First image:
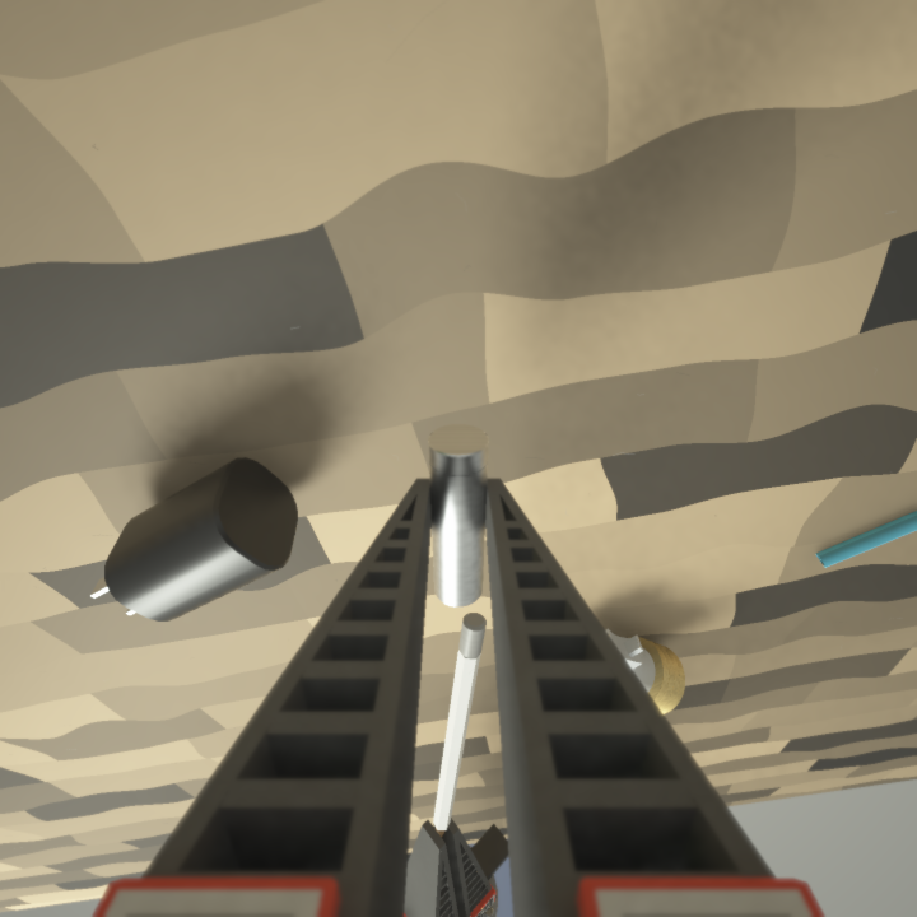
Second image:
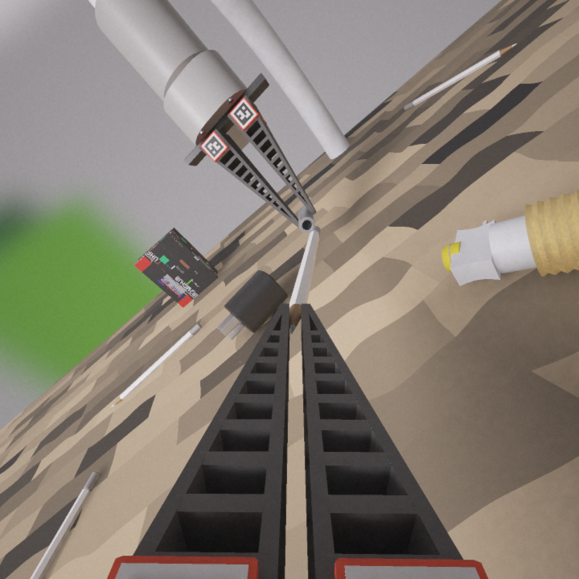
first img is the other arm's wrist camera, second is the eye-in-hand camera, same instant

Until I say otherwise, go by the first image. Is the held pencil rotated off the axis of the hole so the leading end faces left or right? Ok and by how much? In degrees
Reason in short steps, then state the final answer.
Leading end at (475, 619)
50 mm back along its center line: (459, 716)
If it were straight, that would be at (472, 706)
The difference has a component of 13.2 px left
At about 2.75 px/mm, that's 13.2 / 2.75 = 4.8 mm
Its back end leans asin(4.8 / 50) = 6° that way, so its leading end points right
Answer: right, 6 deg
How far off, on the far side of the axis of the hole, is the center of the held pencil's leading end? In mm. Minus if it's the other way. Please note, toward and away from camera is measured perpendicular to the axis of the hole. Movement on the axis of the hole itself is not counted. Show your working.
The first image: leading end at (475, 619), hole at (458, 587)
The second image: leading end at (315, 230), hole at (307, 225)
Let g be the gap along the axis, d the offset away from the first image's camera, and s the offset to the right in the first image
s ≈ 5.0 mm
In the first image it looks 9.6 mm out along the axis: 0.65 g - 0.76 d + 0.02 s = 9.6
In the second image it looks 4.8 mm out along the axis: 0.24 g + 0.8 d - 0.54 s = 4.8
Solving: g = 18.9 mm, d = 3.7 mm
Answer: 3.7
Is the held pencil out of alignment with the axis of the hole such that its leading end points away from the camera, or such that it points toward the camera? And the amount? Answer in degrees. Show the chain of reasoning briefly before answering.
Leading end at (475, 619)
50 mm back along its center line: (459, 716)
If it were straight, that would be at (472, 706)
The difference has a component of 10.5 px toward the camera
At about 2.72 px/mm, that's 10.5 / 2.72 = 3.9 mm
Its back end leans asin(3.9 / 50) = 4° that way, so its leading end points away from the camera
Answer: away, 4 deg
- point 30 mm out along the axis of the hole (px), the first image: (458, 651)
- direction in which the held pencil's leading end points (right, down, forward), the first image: [0.10, -0.86, -0.50]
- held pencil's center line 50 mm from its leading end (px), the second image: (311, 250)
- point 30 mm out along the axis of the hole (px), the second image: (308, 235)
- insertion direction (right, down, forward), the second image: [0.01, -0.42, 0.91]
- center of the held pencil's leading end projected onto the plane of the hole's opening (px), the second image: (314, 224)
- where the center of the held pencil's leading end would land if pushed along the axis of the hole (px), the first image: (476, 577)
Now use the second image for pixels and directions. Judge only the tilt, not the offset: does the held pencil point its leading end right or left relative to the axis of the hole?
right
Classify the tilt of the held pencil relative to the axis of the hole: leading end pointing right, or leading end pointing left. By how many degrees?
right, 7 deg
